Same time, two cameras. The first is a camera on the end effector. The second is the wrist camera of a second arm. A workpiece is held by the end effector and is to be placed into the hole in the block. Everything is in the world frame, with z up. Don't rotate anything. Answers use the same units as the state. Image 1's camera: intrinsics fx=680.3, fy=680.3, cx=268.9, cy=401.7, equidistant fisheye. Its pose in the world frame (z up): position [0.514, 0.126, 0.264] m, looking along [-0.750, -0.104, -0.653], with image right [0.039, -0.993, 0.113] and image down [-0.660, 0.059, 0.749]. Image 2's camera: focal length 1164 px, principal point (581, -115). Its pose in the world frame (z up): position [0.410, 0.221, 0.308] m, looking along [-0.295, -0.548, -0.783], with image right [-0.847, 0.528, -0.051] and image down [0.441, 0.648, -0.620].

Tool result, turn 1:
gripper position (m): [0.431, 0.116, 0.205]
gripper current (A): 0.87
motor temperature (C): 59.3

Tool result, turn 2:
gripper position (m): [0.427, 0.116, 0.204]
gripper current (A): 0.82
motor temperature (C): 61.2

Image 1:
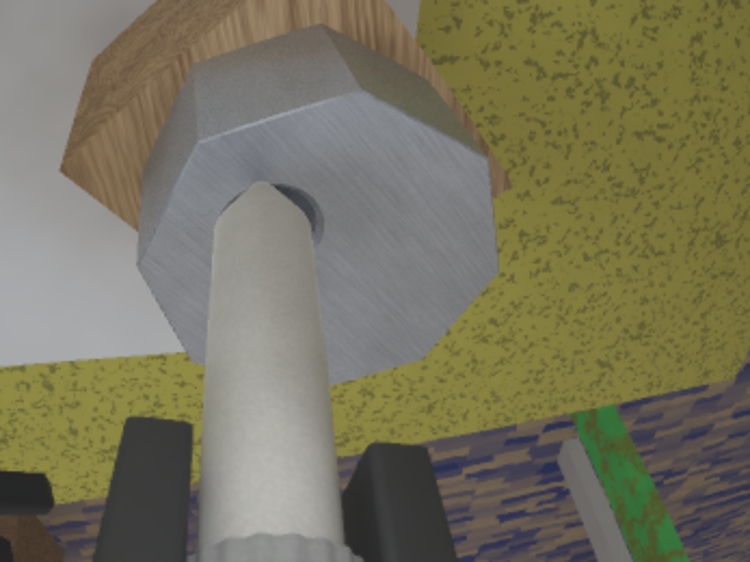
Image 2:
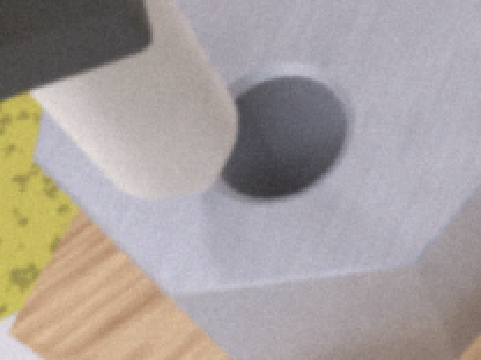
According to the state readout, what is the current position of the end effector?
[0.427, 0.116, 0.204]
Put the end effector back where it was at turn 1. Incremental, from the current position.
[0.004, 0.000, 0.001]
